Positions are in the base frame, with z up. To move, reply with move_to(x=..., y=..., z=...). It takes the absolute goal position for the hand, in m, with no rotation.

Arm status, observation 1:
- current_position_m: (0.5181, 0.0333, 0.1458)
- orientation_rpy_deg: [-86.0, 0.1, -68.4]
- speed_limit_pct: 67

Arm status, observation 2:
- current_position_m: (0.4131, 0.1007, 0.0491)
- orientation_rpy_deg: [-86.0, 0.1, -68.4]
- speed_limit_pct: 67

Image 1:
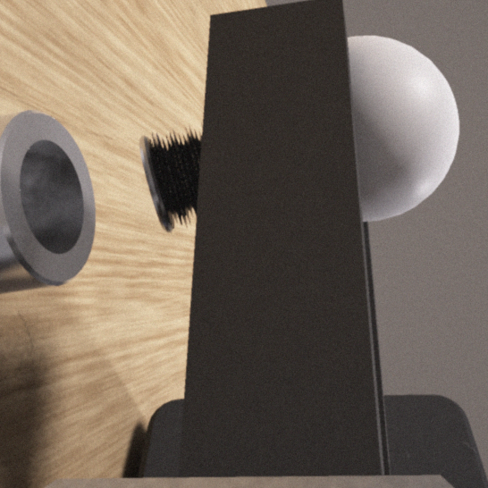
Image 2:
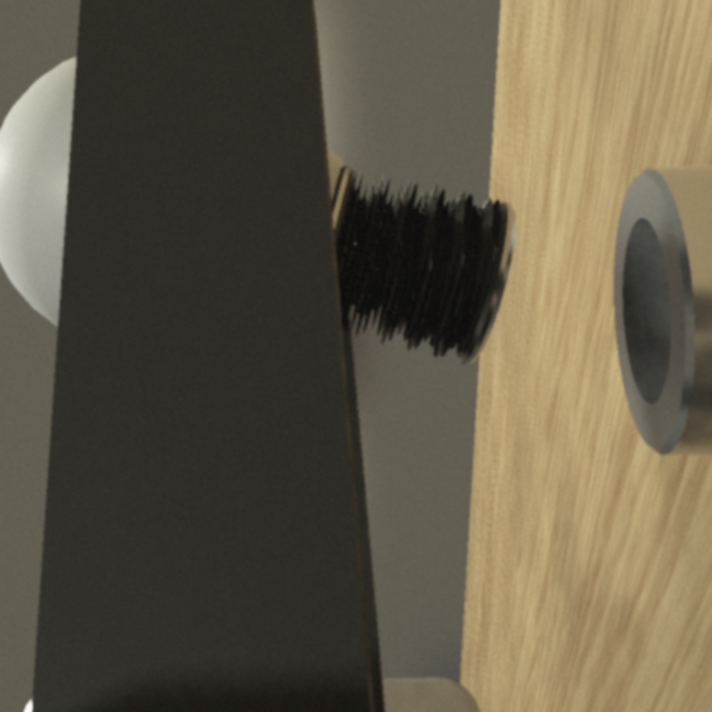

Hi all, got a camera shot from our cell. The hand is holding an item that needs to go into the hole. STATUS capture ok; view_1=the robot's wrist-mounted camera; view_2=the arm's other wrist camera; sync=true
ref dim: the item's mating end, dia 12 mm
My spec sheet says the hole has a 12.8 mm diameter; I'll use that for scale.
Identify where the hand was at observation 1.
(0.5181, 0.0333, 0.1458)

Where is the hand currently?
(0.4131, 0.1007, 0.0491)

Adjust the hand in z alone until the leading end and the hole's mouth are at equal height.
move_to(x=0.4131, y=0.1007, z=0.0388)

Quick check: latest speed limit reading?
67%
